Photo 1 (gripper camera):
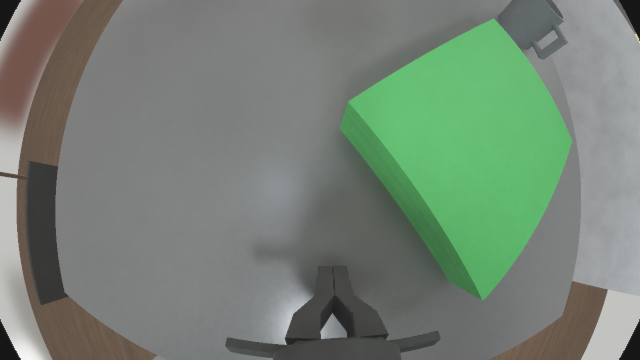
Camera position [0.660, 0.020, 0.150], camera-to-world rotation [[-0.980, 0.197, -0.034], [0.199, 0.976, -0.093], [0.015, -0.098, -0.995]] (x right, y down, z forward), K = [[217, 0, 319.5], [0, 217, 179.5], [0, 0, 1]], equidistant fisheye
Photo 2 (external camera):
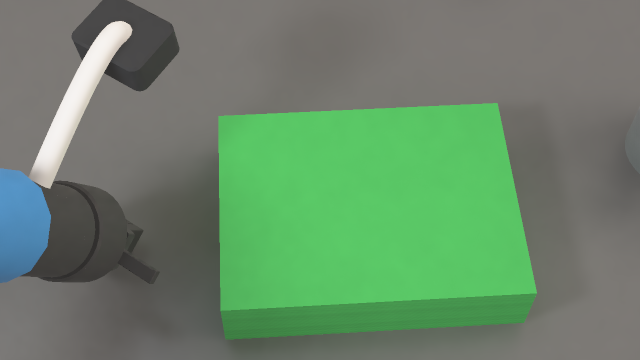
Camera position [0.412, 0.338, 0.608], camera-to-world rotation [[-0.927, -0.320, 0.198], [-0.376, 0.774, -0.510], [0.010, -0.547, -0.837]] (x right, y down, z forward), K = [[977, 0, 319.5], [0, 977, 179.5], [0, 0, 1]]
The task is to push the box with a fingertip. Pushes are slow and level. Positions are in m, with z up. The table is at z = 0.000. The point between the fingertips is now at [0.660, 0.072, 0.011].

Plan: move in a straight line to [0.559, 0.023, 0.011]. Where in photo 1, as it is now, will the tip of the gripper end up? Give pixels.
[450, 175]

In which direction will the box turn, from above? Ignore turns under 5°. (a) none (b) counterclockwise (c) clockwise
a

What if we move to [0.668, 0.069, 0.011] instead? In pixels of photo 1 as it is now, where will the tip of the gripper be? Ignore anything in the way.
[319, 274]

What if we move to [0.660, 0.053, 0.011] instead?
[325, 250]

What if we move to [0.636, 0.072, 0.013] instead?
[367, 269]

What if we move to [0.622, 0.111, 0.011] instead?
[392, 311]

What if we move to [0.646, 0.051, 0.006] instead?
[345, 242]
